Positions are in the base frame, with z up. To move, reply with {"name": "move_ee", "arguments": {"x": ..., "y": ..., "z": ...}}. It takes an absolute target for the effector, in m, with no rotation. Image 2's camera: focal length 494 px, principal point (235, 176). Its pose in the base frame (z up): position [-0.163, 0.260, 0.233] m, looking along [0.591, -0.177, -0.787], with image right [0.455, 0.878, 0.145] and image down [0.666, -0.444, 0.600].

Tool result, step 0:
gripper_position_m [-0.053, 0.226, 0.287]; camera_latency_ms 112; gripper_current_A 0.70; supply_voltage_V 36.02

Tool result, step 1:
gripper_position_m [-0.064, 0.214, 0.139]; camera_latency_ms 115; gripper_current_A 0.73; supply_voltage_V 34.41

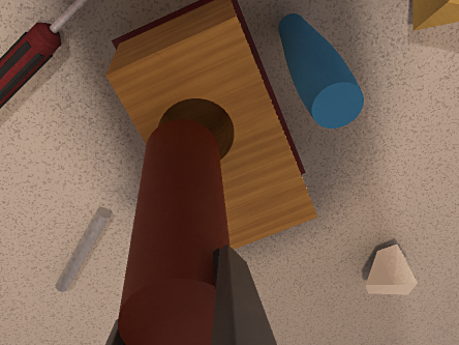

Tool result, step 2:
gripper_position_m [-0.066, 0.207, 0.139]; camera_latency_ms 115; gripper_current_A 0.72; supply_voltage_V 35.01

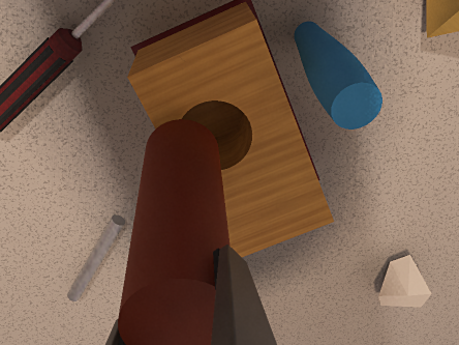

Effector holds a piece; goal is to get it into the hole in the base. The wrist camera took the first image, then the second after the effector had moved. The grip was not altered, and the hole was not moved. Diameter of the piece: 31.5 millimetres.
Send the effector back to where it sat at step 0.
{"name": "move_ee", "arguments": {"x": -0.053, "y": 0.226, "z": 0.287}}

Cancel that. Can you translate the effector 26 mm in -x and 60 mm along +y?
{"name": "move_ee", "arguments": {"x": -0.092, "y": 0.267, "z": 0.139}}
